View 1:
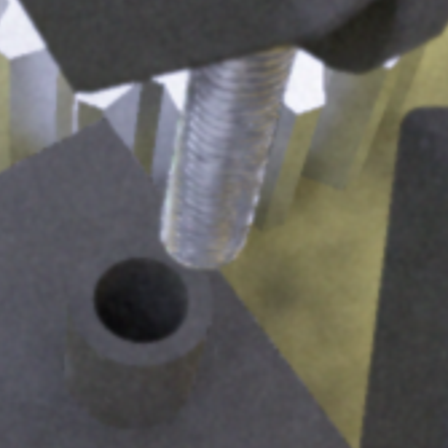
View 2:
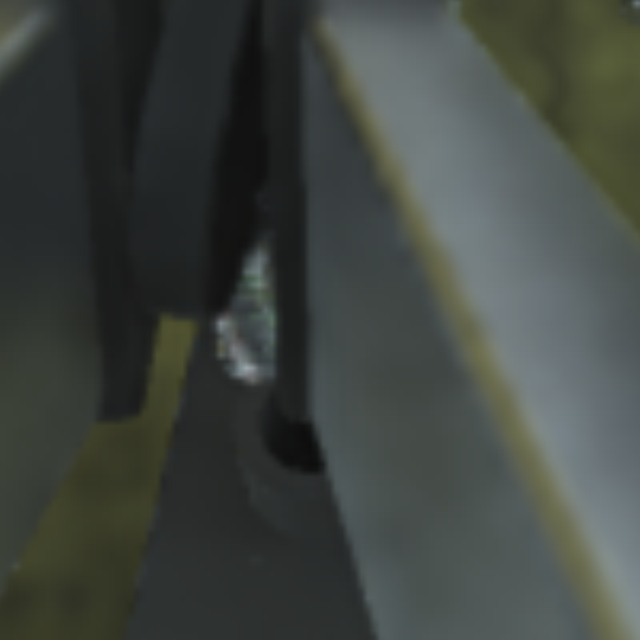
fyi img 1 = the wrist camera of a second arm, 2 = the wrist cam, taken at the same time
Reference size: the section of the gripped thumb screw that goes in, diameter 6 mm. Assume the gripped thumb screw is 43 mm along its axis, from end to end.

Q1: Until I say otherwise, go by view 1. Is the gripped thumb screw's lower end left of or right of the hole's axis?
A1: Right

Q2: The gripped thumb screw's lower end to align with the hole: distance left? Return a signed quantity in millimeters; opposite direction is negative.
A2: 3.4
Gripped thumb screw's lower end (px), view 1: (202, 233)
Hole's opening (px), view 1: (141, 299)
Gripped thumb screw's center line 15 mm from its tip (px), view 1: (230, 110)
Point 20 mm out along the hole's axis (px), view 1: (165, 156)
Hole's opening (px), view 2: (310, 422)
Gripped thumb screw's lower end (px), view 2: (265, 343)
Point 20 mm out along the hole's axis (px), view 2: (298, 325)
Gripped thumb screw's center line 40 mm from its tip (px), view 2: (214, 52)
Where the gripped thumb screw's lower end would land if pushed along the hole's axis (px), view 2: (274, 390)
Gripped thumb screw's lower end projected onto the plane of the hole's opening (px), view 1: (187, 300)

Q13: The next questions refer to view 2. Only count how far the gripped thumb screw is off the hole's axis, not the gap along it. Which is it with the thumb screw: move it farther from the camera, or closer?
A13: Move it closer to the camera, 2.7 mm.

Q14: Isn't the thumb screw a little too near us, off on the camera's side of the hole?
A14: No
